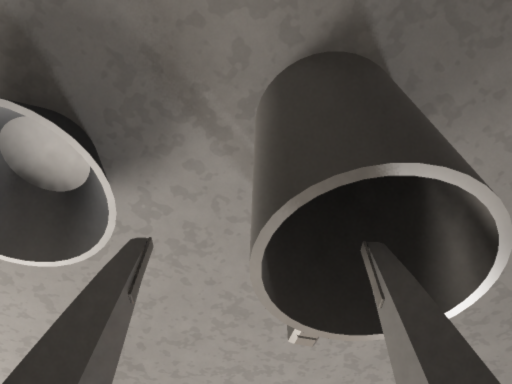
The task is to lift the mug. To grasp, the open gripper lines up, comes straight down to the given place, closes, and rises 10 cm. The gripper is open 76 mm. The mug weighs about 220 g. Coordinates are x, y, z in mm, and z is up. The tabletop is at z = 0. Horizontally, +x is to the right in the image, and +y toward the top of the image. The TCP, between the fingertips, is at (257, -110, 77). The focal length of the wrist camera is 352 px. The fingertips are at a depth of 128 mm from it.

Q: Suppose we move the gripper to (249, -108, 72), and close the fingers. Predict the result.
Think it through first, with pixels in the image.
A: Open fingertips: (134, 228) and (338, 232)
Their height above the table: 72 mm
Way in: clear.
The fingers overlap it by 26 mm from their tips.
Width at the pads: 6 mm
Once gripped, the pads press on it head-on.
Weight: about 220 g
Center of mass: (335, 182), 33 mm horizontally from the middle of where it's gripped
The pads can hold that.
Answer: It's held firmly, and lifts cleanly.

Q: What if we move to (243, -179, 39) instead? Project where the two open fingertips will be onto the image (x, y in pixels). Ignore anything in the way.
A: (165, 283) and (299, 285)

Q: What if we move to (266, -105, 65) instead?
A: (180, 211) and (379, 215)
